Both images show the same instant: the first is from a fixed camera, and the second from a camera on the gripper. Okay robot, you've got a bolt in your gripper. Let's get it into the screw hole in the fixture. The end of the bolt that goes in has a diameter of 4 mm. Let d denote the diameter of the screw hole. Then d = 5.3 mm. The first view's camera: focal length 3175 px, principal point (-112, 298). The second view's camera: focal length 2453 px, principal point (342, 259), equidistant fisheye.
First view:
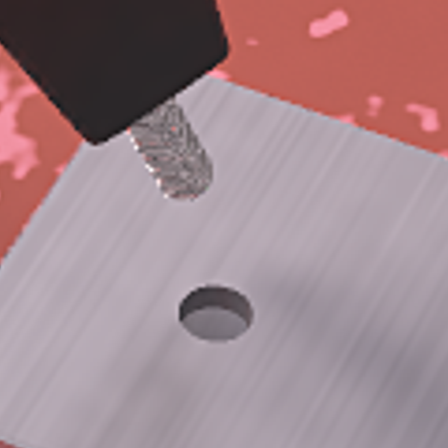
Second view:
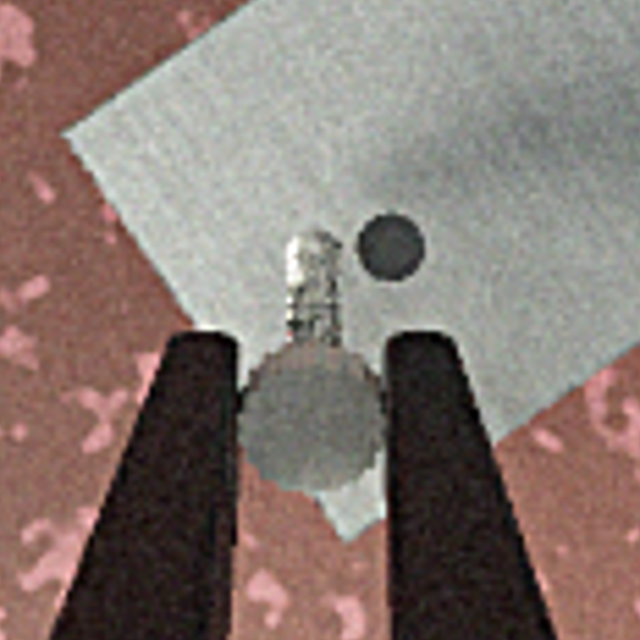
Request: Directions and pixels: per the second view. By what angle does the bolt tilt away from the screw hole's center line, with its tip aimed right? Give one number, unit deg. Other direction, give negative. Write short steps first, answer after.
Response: Tip at (316, 251)
20 mm back along its center line: (313, 380)
If it were straight, that would be at (289, 262)
The difference has a component of 21.7 px right
At about 15.27 px/mm, that's 21.7 / 15.27 = 1.4 mm
Its back end leans asin(1.4 / 20) = 4° that way, so its tip points left
Answer: -4

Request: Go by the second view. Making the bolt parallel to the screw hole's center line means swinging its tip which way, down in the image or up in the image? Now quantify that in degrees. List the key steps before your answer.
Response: Tip at (316, 251)
20 mm back along its center line: (313, 380)
If it were straight, that would be at (289, 262)
The difference has a component of 119.5 px down in the image
At about 15.31 px/mm, that's 119.5 / 15.31 = 7.8 mm
Its back end leans asin(7.8 / 20) = 23° that way, so its tip points up in the image
Answer: Down, 23°

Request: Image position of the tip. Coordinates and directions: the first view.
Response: (187, 176)

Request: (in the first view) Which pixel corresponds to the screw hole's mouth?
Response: (216, 313)

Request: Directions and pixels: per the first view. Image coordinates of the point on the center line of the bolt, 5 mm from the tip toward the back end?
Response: (168, 143)

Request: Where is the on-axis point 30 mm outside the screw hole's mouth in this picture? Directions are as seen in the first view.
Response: (240, 6)

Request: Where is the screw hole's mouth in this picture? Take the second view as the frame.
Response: (390, 247)

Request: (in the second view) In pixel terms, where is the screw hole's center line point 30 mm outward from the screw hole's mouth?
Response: (364, 263)

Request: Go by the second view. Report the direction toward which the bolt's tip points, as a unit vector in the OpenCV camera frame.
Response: [0.00, -0.43, 0.90]

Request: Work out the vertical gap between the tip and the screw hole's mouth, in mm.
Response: 9.6 mm

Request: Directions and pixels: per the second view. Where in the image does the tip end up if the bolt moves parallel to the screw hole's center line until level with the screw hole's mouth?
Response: (327, 247)

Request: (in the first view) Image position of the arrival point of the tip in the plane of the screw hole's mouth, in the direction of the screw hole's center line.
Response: (181, 268)

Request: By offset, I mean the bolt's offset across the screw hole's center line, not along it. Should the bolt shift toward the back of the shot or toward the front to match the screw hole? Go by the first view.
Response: Toward the front
